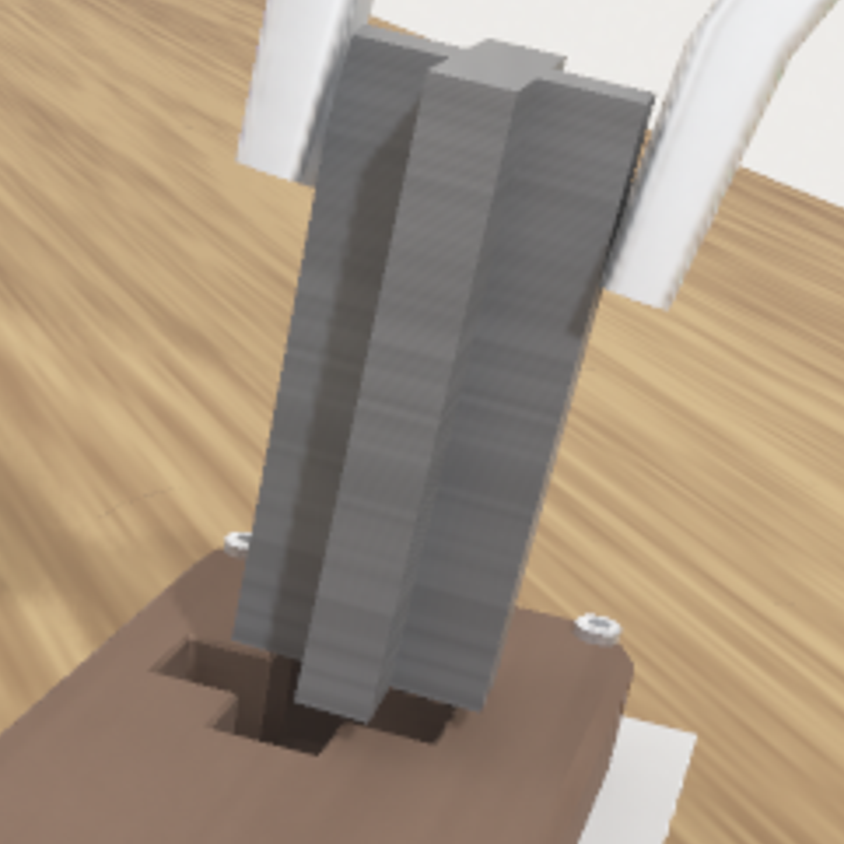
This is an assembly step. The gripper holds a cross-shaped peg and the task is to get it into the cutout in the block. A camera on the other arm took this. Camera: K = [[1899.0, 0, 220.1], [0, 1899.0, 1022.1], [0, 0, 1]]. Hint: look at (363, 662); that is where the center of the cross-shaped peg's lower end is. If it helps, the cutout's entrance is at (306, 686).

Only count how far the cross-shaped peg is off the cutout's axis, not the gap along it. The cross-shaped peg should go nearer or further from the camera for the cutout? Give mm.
Further, 1.5 mm.
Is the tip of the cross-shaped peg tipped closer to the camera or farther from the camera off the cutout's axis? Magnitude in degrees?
2° farther
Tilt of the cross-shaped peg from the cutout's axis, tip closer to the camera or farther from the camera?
farther
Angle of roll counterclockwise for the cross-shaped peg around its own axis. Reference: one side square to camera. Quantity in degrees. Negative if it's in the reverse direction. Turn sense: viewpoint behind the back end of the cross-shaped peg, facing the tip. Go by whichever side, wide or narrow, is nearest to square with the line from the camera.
-9
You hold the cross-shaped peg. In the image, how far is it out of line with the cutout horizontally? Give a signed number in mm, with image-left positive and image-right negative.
-5.4 mm
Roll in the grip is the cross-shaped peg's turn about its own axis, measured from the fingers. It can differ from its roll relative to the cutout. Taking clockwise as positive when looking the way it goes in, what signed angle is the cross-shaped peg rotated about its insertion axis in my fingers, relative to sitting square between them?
6°
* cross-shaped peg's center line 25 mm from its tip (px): (417, 425)
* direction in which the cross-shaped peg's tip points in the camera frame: [-0.17, 0.80, 0.58]
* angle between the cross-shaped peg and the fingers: 13°
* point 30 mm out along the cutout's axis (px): (353, 400)
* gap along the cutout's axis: 4.3 mm
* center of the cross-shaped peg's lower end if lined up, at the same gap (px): (312, 648)
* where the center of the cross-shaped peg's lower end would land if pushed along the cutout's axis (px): (356, 701)
